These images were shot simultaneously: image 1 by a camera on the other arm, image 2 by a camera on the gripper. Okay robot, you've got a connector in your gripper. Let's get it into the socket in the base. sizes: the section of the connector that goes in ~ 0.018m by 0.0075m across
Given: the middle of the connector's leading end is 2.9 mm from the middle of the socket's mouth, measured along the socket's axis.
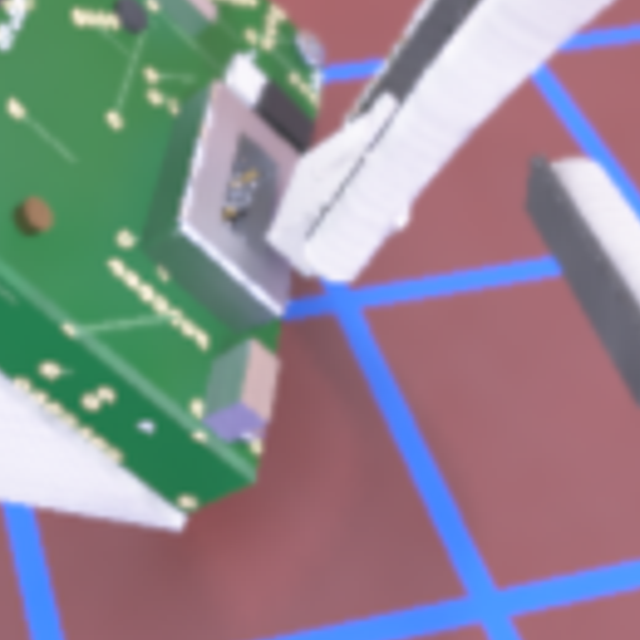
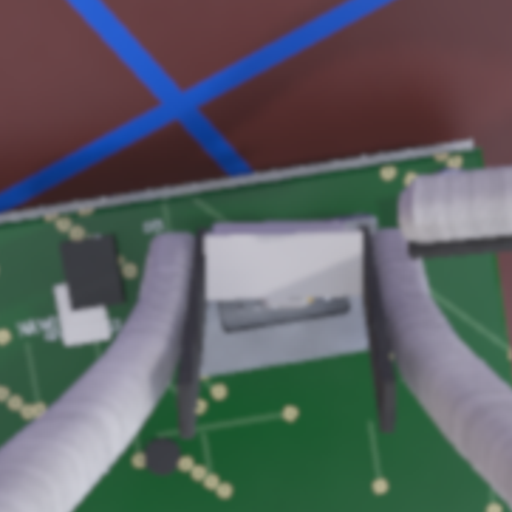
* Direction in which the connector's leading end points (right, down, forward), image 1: [-0.65, 0.45, 0.61]
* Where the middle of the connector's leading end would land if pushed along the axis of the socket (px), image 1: (286, 227)

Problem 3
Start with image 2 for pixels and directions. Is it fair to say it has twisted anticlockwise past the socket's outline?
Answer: No

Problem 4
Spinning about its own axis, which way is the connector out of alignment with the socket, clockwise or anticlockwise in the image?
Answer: It's out clockwise.
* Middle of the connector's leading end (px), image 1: (303, 217)
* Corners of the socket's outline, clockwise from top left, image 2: (213, 279), (343, 258), (351, 313), (222, 334)
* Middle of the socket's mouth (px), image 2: (282, 296)
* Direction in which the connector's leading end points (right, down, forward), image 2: [-0.09, -0.16, 0.98]
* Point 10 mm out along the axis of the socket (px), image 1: (310, 156)
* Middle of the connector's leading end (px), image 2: (278, 249)
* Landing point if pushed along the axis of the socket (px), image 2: (278, 247)
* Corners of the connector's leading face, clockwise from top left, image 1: (299, 158), (337, 196), (307, 279), (266, 239)
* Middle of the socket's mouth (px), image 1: (251, 192)

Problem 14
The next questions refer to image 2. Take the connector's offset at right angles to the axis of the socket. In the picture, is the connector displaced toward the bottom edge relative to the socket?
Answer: No
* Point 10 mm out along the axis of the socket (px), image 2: (284, 304)

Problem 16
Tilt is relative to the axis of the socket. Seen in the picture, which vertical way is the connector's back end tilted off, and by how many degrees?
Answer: Down, 4°

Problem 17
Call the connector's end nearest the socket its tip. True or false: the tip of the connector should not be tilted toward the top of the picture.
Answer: True

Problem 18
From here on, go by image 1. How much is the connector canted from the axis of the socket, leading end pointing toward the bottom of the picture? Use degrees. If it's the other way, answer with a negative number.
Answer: 3
